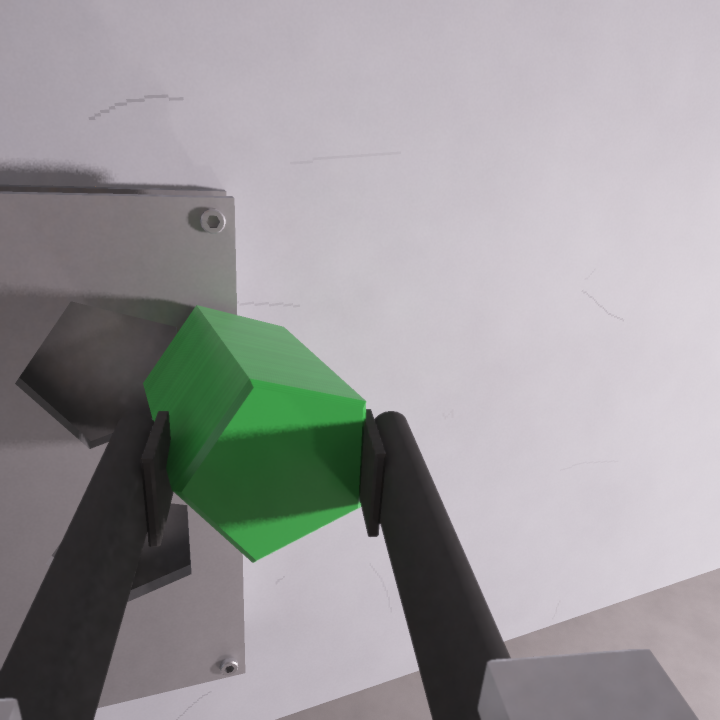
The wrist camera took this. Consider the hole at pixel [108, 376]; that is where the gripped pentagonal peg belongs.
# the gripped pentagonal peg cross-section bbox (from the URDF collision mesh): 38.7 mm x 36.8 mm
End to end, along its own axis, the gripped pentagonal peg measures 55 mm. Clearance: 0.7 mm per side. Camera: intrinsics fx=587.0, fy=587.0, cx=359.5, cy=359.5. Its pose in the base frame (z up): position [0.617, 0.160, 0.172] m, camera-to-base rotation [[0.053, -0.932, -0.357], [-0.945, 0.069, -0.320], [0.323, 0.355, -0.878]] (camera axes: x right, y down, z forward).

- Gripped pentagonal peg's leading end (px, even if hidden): (223, 373)
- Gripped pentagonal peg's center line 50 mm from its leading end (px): (277, 460)
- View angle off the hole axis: 22°
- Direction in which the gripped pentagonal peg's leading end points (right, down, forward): [-0.41, -0.32, 0.85]
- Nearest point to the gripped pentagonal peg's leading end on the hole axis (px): (108, 380)
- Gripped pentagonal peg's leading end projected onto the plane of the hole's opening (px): (222, 369)
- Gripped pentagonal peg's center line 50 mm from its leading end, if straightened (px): (253, 470)
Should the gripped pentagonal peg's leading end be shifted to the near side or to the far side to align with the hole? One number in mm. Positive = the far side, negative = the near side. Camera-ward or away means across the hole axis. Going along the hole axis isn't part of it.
-0.7
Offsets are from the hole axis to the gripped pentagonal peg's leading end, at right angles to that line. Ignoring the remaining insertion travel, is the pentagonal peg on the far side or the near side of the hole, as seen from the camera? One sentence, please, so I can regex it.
It is on the far side.
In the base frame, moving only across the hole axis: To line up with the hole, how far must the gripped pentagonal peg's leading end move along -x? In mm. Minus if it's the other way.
-0.2
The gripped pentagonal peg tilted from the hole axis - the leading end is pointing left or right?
Left
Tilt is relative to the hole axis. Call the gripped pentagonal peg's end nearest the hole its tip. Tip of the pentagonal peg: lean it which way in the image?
Right
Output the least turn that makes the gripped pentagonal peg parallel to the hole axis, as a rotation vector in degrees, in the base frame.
[-5, -2, 0]
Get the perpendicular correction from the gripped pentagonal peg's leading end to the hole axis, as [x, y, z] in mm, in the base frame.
[0.2, 28.4, 0.0]
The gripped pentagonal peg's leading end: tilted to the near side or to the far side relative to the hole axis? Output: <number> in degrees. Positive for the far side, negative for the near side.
2
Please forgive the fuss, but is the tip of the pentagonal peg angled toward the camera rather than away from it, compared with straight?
No
